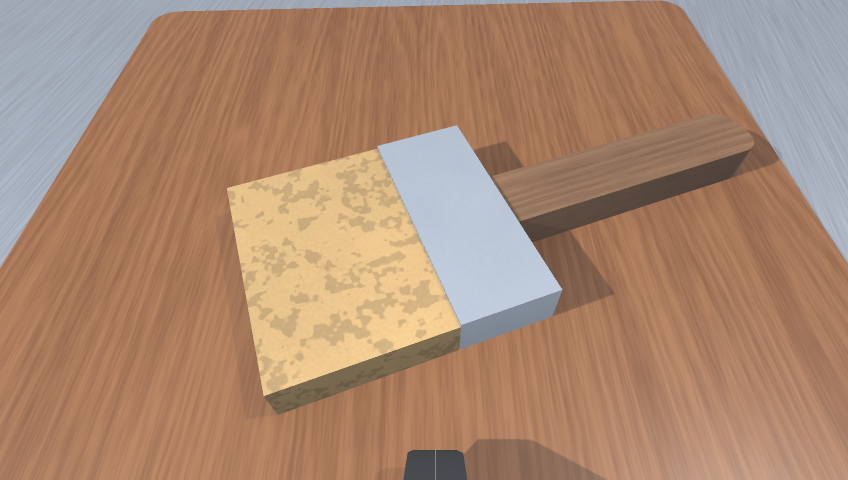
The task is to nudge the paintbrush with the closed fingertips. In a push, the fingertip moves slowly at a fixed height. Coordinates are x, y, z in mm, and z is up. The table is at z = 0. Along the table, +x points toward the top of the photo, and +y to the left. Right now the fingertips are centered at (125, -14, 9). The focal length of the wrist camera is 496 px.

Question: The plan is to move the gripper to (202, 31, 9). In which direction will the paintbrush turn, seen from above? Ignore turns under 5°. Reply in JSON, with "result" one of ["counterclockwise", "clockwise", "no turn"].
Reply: {"result": "clockwise"}
